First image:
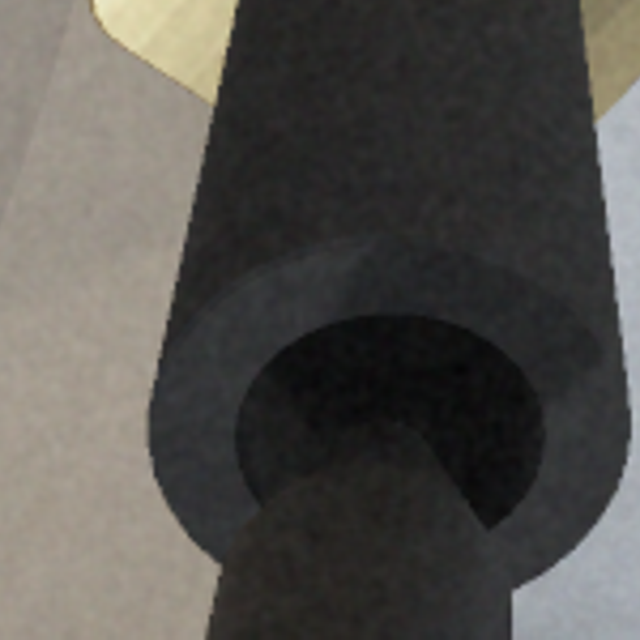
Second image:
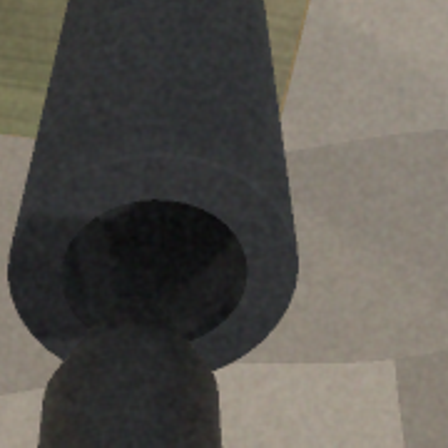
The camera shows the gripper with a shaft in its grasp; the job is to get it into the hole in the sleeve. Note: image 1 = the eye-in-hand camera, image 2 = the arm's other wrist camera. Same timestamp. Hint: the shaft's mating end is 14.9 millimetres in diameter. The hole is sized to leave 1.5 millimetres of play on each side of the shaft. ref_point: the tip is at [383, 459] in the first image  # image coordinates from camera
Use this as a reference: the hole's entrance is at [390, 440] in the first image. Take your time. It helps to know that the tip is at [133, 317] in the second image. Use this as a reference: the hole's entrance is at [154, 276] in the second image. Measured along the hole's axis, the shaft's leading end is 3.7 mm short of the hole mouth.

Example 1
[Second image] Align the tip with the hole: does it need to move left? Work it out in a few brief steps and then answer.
Tip at [133, 317], hole at [154, 276]
Gap along the axis ≈ 3.7 mm
Pushed straight in, it lands at [135, 287]
Its miss has a component of 19.0 px left
Scale that way ≈ 10.46 px/mm
Offset = 19.0 / 10.46 = 1.8 mm
Final answer: No
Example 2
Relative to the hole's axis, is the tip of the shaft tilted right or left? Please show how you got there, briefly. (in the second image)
Tip at [133, 317]
10 mm back along its center line: [131, 412]
If it were straight, that would be at [126, 408]
The difference has a component of 4.7 px right
At about 11.98 px/mm, that's 4.7 / 11.98 = 0.4 mm
Its back end leans asin(0.4 / 10) = 2° that way, so its tip points left
Final answer: Left
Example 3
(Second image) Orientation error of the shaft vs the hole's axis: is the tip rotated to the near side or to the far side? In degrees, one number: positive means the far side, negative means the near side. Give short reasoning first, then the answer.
If it were straight, the shaft would be seen about 44° from end-on
It's seen about 47° from end-on
Its back end leans 47 - 44 = 3° to the far side, so its tip points to the near side
Final answer: -3
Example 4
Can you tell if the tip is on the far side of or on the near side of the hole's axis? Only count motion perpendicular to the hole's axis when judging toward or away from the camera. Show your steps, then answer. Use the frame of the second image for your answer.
The second image: tip at [133, 317], hole at [154, 276]
The first image: tip at [383, 459], hole at [390, 440]
Let g be the gap along the axis, d the offset away from the second image's camera, and s the offset to the right in the second image
s ≈ -1.8 mm
In the second image it looks 3.6 mm out along the axis: 0.67 g + 0.74 d + 0.01 s = 3.6
In the first image it looks 0.9 mm out along the axis: 0.69 g - 0.36 d + 0.63 s = 0.9
Solving: g = 3.7 mm, d = 1.5 mm
Final answer: Far side
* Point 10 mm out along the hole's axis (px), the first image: [384, 586]
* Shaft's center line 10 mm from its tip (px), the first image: [363, 614]
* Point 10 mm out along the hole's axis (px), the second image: [150, 359]
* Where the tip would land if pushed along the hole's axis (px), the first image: [386, 408]
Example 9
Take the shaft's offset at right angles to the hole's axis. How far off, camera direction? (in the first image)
2.3 mm too close to the camera.
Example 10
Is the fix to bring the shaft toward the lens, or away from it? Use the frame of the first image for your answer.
Away from the lens, 2.3 mm.
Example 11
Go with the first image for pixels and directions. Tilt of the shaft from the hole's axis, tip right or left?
Right
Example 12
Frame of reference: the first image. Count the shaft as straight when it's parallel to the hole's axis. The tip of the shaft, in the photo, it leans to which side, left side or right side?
right
